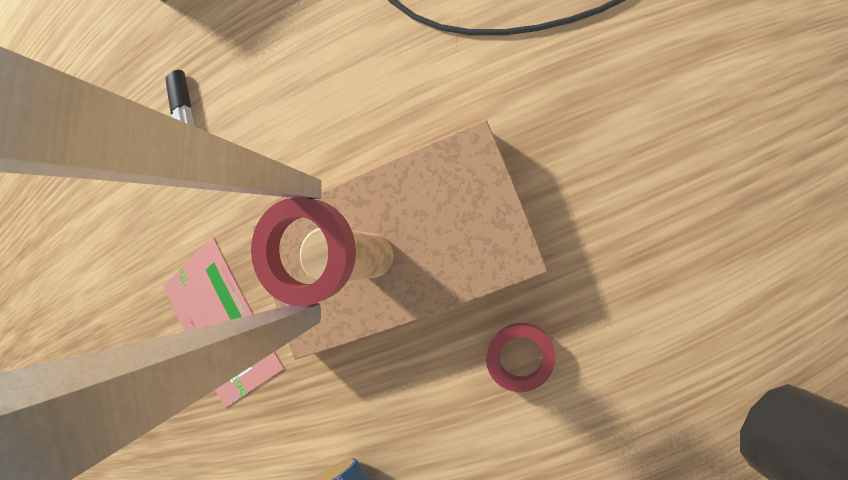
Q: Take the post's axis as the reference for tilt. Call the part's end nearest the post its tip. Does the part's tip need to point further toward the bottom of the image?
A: Yes
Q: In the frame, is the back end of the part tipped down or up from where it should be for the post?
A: down
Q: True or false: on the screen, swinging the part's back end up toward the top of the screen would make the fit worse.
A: False
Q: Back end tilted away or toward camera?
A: toward
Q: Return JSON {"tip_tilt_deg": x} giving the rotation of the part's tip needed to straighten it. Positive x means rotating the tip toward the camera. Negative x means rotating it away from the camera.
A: {"tip_tilt_deg": 3}
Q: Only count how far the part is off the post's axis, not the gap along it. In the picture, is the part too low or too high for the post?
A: It's too high in the picture.
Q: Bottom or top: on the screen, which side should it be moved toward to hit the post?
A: bottom
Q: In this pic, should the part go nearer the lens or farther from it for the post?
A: Farther
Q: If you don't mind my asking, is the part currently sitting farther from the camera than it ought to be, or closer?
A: closer
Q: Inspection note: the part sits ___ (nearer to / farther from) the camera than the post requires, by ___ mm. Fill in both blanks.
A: Nearer to, 2 mm
